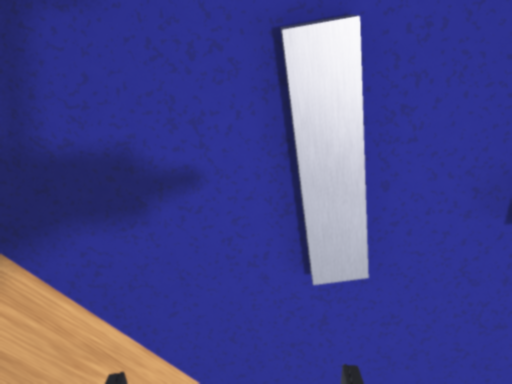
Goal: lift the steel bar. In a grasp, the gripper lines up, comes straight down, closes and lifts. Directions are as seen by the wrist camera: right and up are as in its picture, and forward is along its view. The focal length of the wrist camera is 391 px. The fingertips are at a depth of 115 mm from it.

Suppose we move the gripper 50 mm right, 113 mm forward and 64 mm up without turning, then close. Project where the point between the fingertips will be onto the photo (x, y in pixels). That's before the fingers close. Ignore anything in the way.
(330, 175)

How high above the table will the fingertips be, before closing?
21 mm

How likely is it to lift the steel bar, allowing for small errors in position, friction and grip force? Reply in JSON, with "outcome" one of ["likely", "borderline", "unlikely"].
{"outcome": "unlikely"}
